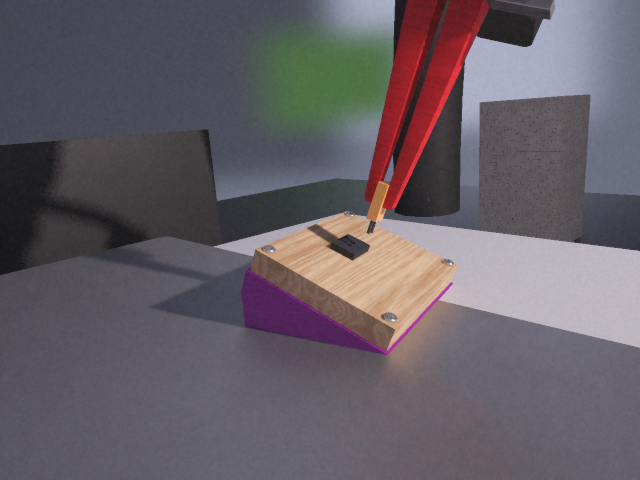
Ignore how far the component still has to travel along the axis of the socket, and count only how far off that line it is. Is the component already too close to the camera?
Yes
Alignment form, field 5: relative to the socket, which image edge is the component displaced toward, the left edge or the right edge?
Right edge
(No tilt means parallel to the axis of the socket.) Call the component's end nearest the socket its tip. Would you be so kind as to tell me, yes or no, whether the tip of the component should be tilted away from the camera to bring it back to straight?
Yes
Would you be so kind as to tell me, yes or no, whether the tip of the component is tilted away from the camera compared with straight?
No
